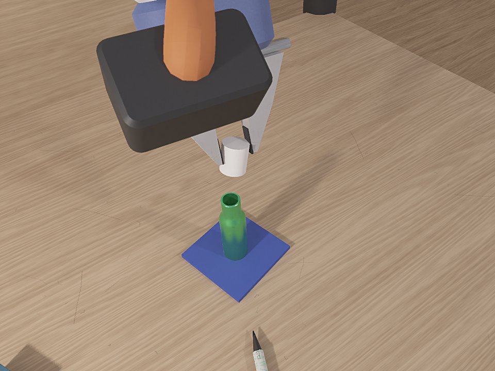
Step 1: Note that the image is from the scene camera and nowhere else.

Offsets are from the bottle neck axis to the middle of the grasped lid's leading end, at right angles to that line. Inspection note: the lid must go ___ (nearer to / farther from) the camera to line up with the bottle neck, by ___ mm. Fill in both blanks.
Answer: Farther from, 2 mm

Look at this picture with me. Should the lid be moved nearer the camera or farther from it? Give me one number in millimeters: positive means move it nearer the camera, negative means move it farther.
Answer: -2 mm

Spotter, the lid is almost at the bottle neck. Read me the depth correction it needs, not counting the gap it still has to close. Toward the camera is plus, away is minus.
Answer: -2 mm

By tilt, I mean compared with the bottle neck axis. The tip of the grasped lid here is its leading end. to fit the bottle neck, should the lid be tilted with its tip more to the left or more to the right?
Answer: right

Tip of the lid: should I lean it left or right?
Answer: Right.

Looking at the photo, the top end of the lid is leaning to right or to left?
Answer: right

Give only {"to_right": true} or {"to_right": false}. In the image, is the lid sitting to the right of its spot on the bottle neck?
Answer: {"to_right": true}

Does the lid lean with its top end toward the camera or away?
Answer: away
